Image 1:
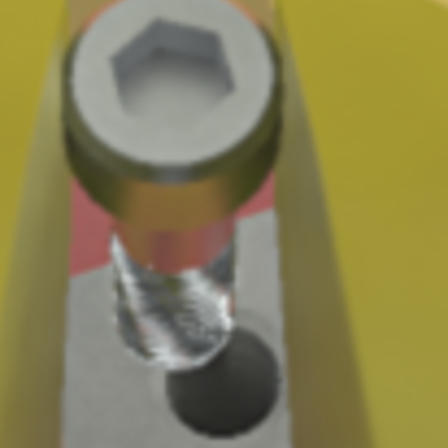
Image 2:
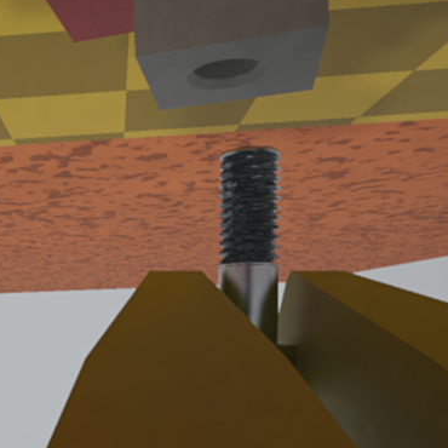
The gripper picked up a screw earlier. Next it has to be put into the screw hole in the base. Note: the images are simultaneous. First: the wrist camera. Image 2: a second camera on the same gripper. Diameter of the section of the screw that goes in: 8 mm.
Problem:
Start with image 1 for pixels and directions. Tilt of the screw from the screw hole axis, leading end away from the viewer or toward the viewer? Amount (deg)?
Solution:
Away, 1 degree
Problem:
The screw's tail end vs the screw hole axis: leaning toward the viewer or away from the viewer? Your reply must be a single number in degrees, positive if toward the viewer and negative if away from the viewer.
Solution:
+1
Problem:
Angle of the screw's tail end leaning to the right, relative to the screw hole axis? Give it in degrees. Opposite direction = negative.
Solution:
+2
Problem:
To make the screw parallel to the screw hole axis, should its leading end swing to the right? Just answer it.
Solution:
Yes
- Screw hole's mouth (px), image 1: (223, 375)
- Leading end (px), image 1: (174, 314)
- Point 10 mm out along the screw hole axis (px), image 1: (219, 315)
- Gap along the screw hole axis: 10.4 mm
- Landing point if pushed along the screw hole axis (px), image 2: (247, 74)
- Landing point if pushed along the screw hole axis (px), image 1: (181, 377)
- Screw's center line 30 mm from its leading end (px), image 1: (172, 89)
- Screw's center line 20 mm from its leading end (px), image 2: (247, 304)
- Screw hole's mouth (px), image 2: (225, 74)
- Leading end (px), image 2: (249, 153)
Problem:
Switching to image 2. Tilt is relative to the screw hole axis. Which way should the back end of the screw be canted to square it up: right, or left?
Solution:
It should be canted right.
